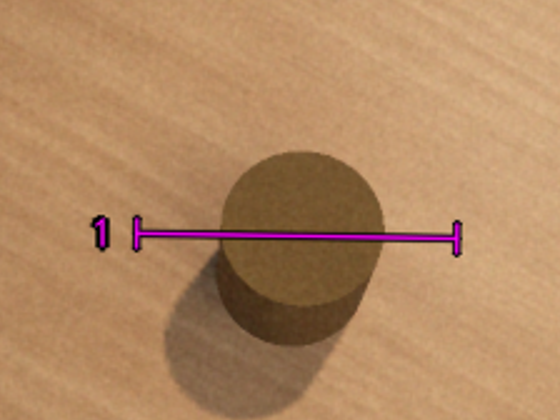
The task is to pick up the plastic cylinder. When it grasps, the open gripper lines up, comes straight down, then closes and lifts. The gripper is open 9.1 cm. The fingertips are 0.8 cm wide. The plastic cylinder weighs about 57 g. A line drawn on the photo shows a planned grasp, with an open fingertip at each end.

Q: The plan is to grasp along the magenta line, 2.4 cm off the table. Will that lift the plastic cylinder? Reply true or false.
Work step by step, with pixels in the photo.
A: Open fingertips: (136, 233) and (456, 238)
Way in: clear.
The fingers overlap it by 1.6 cm from their tips.
Width at the pads: 4.4 cm
Once gripped, the pads press on it about 5° from head-on.
Weight: about 57 g
Center of mass: (296, 252), 0.4 cm horizontally from the middle of where it's gripped
The pads can hold that.
Answer: true
